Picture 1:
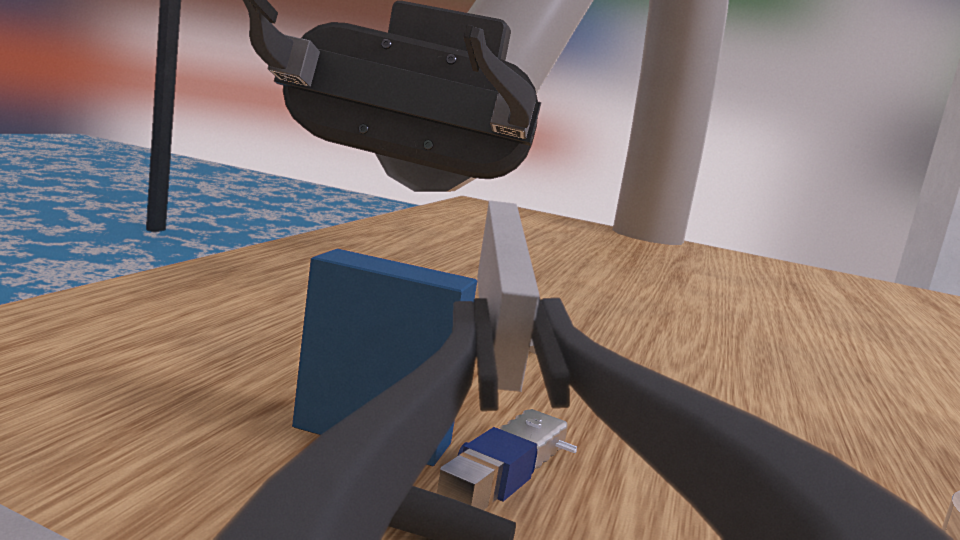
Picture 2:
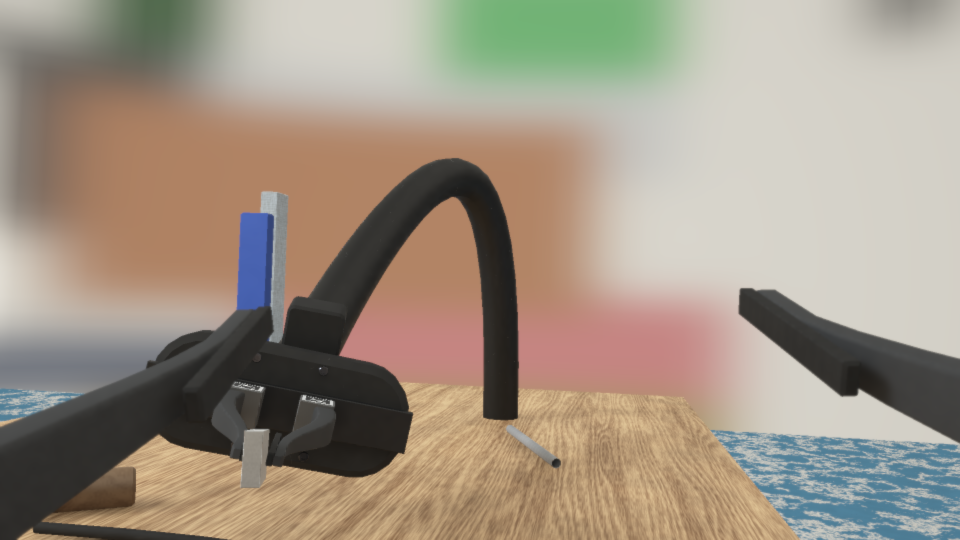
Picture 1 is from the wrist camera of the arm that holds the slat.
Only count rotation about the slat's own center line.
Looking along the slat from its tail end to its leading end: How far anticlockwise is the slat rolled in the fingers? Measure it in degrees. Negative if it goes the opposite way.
-10

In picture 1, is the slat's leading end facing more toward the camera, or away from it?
Away

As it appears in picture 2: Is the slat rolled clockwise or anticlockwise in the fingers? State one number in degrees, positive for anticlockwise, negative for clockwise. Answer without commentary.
10
